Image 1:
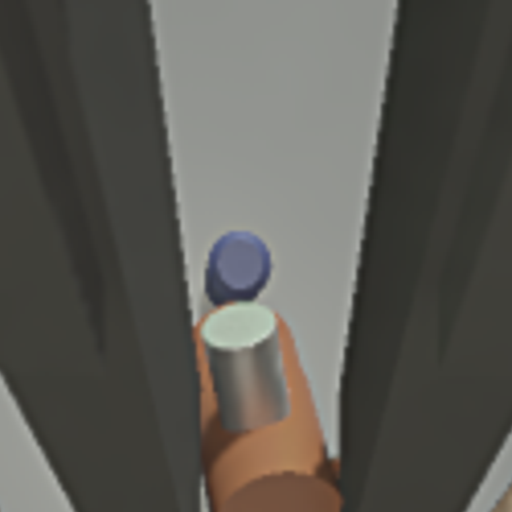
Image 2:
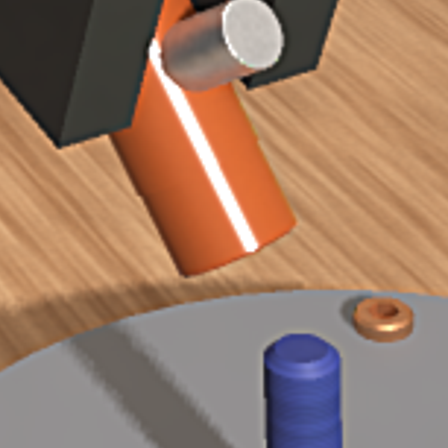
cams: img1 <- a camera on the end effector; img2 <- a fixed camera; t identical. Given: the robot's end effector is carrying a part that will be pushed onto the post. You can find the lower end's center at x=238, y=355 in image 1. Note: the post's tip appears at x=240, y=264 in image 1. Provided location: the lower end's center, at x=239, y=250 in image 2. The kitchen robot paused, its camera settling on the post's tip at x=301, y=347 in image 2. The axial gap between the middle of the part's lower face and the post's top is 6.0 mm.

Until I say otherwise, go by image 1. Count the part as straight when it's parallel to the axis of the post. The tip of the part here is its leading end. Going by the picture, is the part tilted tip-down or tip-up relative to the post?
tip-up

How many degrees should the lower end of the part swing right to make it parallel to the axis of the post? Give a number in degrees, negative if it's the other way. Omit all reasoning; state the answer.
6

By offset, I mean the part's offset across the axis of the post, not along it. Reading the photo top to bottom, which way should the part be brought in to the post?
Toward the top

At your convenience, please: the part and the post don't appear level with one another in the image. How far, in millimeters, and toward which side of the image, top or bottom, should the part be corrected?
Toward the top, 9.7 mm

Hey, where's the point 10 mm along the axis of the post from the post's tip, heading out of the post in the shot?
x=244, y=256

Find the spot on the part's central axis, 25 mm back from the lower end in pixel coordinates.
x=272, y=495

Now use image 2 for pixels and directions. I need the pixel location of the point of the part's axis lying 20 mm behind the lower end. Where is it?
x=148, y=67

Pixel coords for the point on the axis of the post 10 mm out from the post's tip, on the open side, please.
x=298, y=259

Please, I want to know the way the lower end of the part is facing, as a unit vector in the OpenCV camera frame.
[0.43, 0.90, -0.10]

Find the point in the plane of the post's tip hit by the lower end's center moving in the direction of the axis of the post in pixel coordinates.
x=241, y=301

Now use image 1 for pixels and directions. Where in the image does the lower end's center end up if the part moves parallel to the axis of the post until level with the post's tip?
x=236, y=356
